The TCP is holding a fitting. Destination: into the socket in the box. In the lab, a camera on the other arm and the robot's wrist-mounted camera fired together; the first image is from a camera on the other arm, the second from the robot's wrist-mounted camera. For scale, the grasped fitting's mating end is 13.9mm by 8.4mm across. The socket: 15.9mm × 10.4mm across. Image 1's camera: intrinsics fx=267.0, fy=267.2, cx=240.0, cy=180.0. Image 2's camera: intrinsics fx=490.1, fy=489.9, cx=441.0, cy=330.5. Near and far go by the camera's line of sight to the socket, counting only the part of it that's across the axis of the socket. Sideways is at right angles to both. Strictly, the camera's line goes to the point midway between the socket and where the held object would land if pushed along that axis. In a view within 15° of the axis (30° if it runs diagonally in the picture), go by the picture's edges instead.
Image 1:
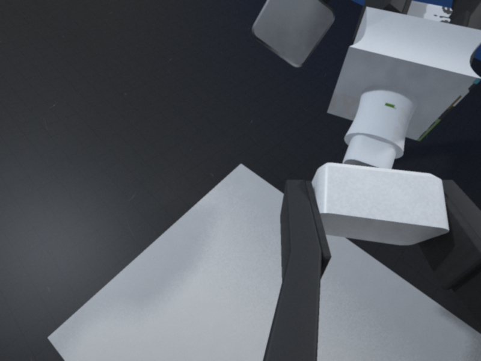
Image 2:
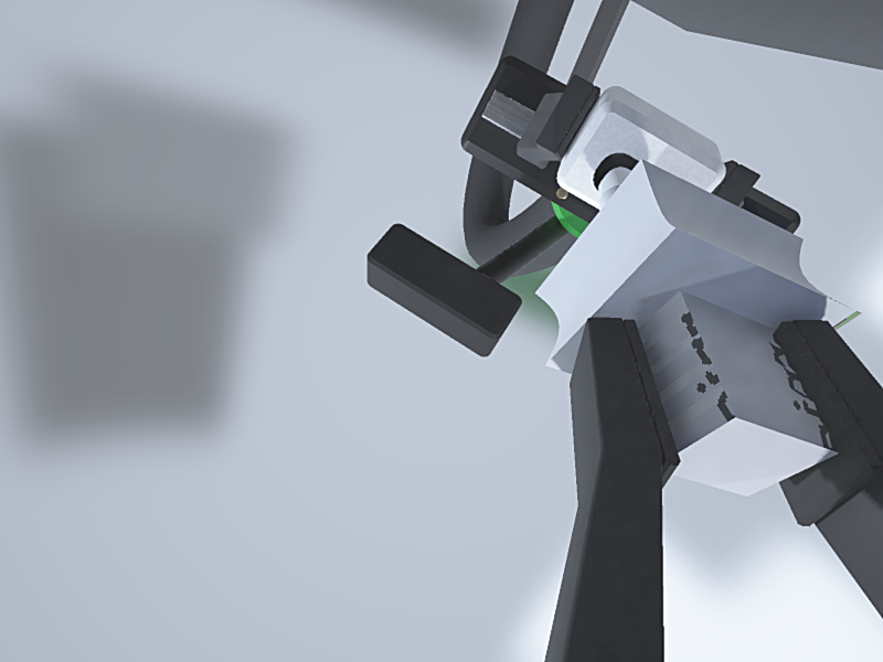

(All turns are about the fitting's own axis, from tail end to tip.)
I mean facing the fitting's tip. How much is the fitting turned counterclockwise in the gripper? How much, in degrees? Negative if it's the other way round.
25.1

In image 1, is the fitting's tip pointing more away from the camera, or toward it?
toward
